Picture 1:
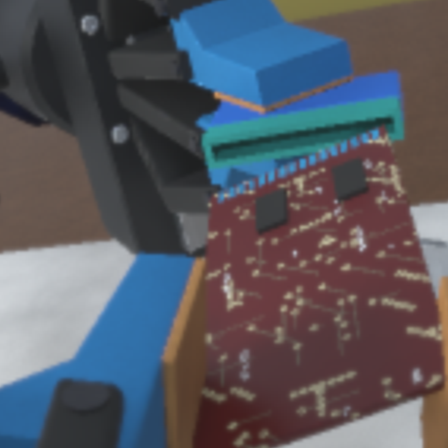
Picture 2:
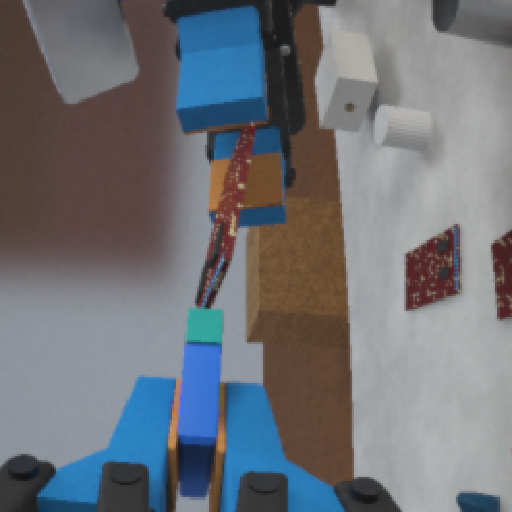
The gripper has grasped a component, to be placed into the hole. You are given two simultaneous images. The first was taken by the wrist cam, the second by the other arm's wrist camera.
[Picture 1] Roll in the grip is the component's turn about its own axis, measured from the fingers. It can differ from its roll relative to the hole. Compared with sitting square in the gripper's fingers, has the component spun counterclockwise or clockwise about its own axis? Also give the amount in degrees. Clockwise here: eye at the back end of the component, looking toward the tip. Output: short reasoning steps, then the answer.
Across its tip, its midline runs from (212, 199) to (385, 128)
Square in the fingers, that would run from (203, 162) to (391, 166)
So it's rolled about 26° counterclockwise
=> counterclockwise, 26°

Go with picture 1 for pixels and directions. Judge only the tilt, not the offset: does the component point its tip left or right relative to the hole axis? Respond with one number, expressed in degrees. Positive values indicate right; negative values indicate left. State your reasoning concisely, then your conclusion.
Tip at (297, 164)
50 mm back along its center line: (313, 333)
If it were straight, that would be at (263, 307)
The difference has a component of 54.8 px right
At about 7.51 px/mm, that's 54.8 / 7.51 = 7.3 mm
Its back end leans asin(7.3 / 50) = 8° that way, so its tip points left
=> -8

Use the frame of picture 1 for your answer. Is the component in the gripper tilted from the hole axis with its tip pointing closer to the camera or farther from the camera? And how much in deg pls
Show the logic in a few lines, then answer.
If it were straight, the component would be seen about 23° from end-on
It's seen about 27° from end-on
Its back end leans 27 - 23 = 4° farther from the camera, so its tip points closer to the camera
=> closer, 4°

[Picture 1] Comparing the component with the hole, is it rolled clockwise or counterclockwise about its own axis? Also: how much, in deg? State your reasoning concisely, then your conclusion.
Across its tip, its midline runs from (212, 199) to (385, 128)
Matched to the hole, that would run from (206, 183) to (390, 145)
So it's rolled about 12° counterclockwise
=> counterclockwise, 12°
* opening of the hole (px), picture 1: (301, 138)
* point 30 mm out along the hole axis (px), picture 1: (286, 203)
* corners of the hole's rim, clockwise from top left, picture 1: (210, 145), (392, 115), (395, 132), (214, 161)
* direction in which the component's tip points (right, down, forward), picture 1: [-0.06, -0.53, 0.84]
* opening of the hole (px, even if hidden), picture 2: (202, 357)
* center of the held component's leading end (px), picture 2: (206, 308)
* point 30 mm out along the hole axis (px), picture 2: (209, 246)
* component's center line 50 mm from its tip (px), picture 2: (234, 172)
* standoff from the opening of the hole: 12.5 mm
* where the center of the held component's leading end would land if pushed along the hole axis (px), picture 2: (203, 358)
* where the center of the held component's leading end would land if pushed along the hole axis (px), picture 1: (303, 139)
